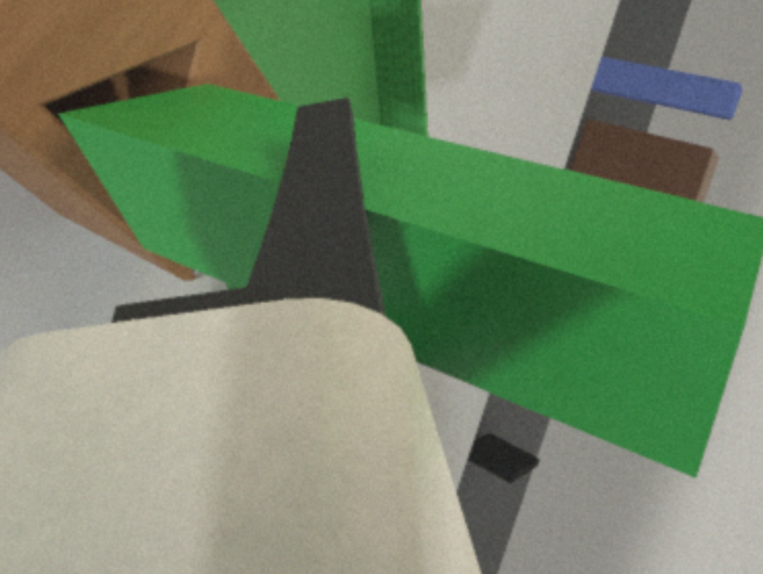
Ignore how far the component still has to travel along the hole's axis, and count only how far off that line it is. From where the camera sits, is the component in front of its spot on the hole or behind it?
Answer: in front
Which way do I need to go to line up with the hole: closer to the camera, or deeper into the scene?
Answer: Deeper into the scene.
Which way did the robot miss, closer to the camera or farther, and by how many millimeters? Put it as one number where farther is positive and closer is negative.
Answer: -2.1 mm
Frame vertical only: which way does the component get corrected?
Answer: Toward the top
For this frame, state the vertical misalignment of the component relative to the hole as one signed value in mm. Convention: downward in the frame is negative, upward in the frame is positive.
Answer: -5.7 mm
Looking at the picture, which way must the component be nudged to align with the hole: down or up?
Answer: Up
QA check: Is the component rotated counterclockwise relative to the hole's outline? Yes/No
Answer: No
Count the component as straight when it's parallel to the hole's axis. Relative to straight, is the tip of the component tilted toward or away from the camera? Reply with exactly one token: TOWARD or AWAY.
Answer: TOWARD
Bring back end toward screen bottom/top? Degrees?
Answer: Toward screen bottom, 3°
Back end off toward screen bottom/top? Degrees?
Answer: Toward screen top, 3°
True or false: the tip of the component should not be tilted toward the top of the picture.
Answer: False
